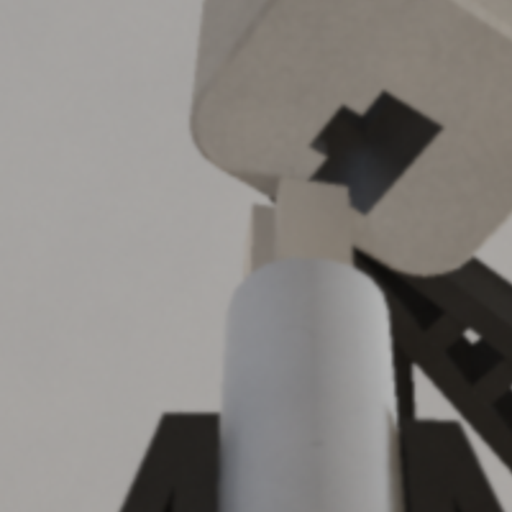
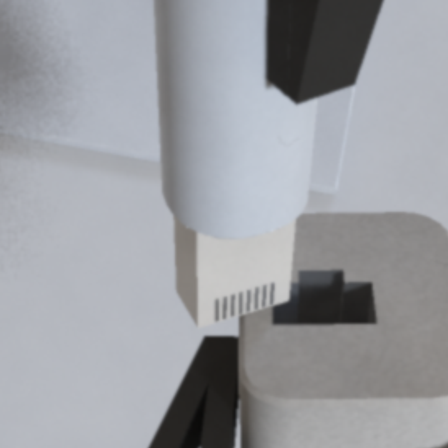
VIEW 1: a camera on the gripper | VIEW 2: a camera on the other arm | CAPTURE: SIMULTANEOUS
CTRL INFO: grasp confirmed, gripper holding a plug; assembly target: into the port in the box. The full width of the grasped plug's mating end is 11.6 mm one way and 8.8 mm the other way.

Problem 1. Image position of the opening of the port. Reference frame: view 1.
[374, 154]
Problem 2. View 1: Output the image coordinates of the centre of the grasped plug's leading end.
[303, 230]
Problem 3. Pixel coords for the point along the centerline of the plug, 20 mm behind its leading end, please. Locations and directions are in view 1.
[305, 356]
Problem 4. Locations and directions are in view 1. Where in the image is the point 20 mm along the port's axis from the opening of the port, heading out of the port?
[379, 284]
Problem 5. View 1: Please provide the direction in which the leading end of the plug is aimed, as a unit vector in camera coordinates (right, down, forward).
[0.06, -0.69, 0.72]
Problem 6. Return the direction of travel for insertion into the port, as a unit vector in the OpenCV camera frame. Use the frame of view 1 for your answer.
[0.08, -0.72, 0.69]
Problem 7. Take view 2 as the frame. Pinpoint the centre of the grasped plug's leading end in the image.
[232, 297]
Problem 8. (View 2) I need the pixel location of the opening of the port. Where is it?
[323, 303]
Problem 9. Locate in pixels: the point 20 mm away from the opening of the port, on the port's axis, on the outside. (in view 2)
[332, 162]
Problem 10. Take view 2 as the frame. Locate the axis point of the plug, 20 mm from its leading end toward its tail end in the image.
[235, 156]
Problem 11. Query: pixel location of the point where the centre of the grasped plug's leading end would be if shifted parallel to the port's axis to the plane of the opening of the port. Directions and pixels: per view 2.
[232, 300]
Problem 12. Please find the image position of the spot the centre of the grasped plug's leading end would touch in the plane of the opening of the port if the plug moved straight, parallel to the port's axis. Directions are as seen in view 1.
[303, 228]
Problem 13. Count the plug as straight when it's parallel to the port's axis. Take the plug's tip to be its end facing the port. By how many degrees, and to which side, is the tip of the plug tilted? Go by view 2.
2° to the left
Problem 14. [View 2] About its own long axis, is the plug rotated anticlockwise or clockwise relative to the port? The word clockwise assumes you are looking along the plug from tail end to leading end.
Anticlockwise
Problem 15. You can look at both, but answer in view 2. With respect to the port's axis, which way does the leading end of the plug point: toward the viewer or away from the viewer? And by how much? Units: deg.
0°
